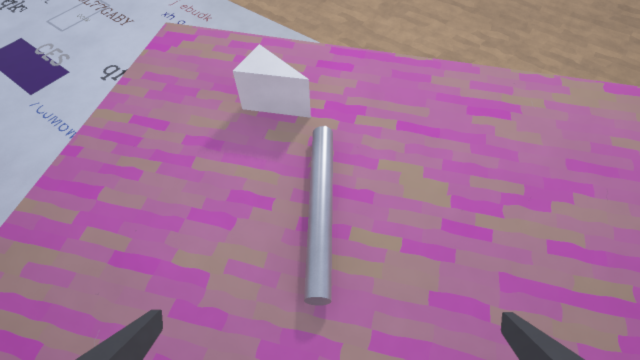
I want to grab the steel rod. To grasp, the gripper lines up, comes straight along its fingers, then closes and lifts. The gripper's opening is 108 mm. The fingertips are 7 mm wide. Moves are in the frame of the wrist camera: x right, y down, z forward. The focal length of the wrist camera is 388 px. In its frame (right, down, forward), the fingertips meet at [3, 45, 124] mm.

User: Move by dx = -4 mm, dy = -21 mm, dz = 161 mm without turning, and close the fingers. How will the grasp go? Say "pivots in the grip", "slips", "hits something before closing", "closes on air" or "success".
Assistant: success
